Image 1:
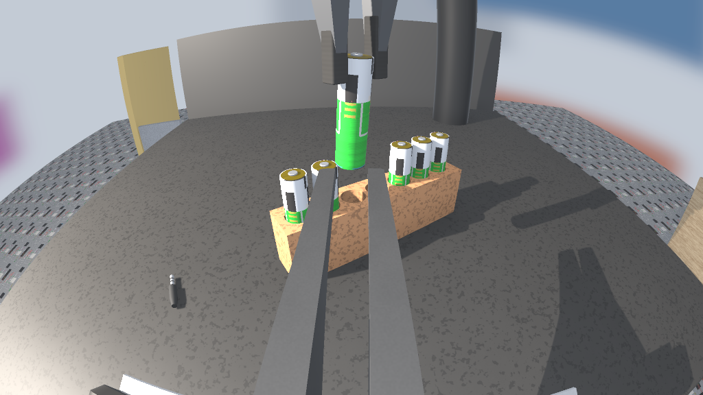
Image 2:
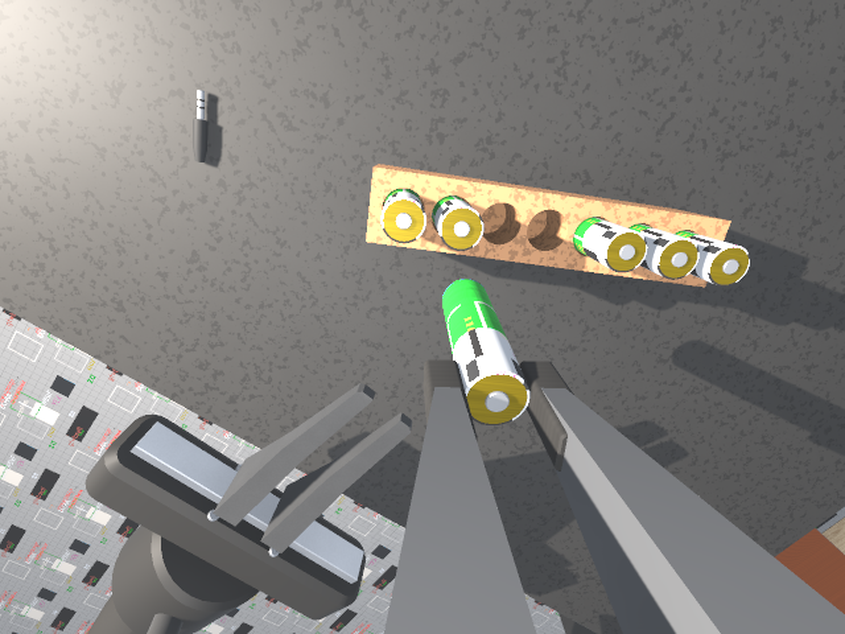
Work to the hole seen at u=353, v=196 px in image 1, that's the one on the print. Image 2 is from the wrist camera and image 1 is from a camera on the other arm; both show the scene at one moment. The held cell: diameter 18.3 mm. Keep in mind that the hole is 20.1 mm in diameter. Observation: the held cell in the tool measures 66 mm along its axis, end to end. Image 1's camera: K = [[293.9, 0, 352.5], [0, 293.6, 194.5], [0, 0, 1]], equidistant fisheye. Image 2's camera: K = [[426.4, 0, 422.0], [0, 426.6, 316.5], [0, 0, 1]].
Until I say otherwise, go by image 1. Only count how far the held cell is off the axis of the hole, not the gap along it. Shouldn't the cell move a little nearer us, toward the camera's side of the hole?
No
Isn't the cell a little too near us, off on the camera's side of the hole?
Yes
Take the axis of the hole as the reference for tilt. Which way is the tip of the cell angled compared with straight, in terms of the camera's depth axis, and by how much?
Away from the camera, 4°
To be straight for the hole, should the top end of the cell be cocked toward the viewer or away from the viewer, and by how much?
Away from the viewer, 4°
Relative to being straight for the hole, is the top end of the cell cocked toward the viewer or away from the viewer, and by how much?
Toward the viewer, 4°
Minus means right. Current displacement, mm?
1.9 mm
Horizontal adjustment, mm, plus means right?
1.9 mm
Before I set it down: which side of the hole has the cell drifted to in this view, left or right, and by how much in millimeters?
Left, 1.9 millimeters
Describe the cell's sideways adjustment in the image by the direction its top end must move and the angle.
Left, 4°
